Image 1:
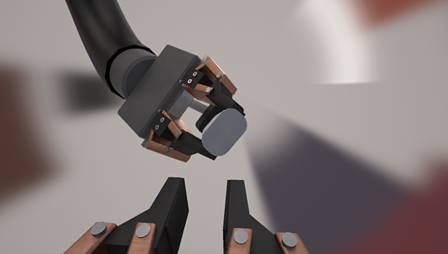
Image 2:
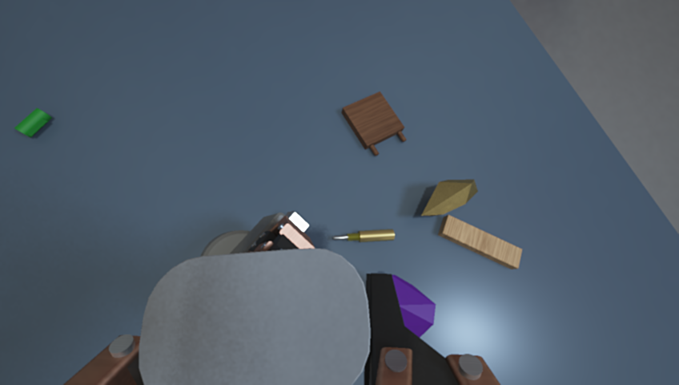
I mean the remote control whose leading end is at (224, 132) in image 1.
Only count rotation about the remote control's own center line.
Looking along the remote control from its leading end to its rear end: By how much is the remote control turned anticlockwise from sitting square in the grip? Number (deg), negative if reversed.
-6
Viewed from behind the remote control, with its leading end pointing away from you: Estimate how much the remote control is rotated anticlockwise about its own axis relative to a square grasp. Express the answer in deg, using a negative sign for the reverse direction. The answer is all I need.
6
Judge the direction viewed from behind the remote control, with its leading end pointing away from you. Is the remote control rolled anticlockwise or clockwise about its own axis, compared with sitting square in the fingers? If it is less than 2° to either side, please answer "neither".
Anticlockwise
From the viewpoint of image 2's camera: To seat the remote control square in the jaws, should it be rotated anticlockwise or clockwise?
Clockwise
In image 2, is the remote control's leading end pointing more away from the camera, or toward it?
Away
